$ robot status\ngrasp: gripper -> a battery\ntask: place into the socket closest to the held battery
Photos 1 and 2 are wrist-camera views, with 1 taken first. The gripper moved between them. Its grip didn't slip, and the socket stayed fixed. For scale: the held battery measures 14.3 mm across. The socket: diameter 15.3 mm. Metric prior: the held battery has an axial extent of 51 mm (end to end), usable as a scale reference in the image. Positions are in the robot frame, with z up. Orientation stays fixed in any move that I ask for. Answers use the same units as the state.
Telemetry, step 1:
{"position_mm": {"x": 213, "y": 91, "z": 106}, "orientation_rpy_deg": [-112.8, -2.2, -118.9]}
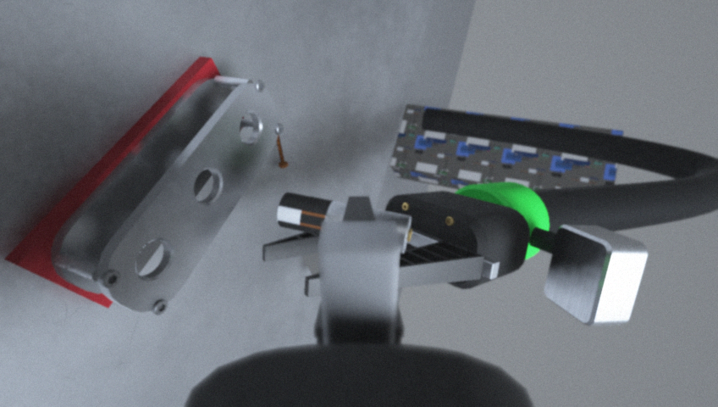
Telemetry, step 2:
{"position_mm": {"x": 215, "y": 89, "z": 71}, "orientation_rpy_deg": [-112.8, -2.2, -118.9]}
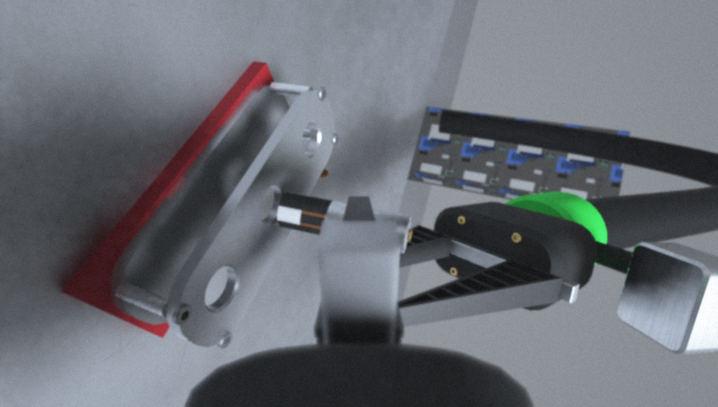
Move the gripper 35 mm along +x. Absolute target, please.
{"x": 250, "y": 89, "z": 71}

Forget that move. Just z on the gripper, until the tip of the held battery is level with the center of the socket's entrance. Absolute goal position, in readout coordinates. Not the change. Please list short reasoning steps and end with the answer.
Now at {"x": 215, "y": 89, "z": 71}
Move by {"x": 0, "y": 0, "z": -5}
x: 215 + 0 = 215
y: 89 + 0 = 89
z: 71 - 5 = 66
Final answer: {"x": 215, "y": 89, "z": 66}

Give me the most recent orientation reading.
[-112.8, -2.2, -118.9]

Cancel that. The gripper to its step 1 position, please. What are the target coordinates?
{"x": 213, "y": 91, "z": 106}
